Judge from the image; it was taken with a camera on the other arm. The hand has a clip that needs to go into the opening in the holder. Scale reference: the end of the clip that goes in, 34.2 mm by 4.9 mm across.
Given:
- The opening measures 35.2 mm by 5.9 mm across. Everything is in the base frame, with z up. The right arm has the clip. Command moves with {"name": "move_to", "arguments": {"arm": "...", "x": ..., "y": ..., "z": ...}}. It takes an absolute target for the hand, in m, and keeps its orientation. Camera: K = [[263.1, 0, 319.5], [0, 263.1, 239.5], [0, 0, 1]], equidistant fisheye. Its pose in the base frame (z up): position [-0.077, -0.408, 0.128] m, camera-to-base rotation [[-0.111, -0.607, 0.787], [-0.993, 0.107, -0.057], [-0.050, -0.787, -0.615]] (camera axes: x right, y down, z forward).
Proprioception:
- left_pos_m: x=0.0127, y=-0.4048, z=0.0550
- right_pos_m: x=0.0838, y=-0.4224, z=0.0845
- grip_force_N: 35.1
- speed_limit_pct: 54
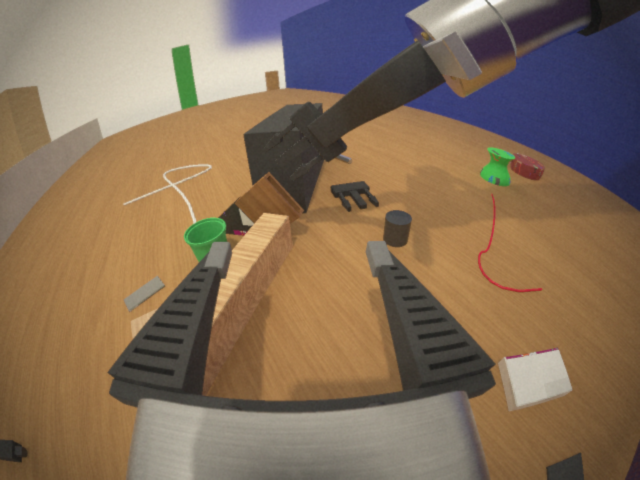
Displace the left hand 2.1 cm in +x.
{"name": "move_to", "arguments": {"arm": "left", "x": 0.0337, "y": -0.4048, "z": 0.0550}}
